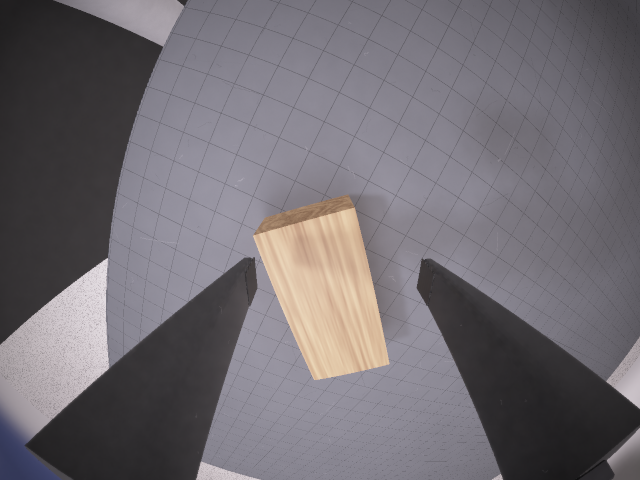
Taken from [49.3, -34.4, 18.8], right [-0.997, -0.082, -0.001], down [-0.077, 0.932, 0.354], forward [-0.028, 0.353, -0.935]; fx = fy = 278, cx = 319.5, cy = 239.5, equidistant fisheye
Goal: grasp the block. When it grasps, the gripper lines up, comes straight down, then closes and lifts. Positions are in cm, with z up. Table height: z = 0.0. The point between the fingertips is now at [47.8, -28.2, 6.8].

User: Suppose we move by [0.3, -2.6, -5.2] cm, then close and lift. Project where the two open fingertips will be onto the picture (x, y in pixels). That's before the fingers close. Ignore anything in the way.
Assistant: [269, 198] and [396, 200]

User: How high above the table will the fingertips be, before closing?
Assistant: 1.6 cm

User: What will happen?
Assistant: It slips out as the fingers close.

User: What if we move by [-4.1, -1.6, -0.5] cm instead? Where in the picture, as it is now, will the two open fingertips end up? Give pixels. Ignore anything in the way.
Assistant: [341, 246] and [486, 246]

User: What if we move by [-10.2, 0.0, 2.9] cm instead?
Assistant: [473, 315] and [578, 299]
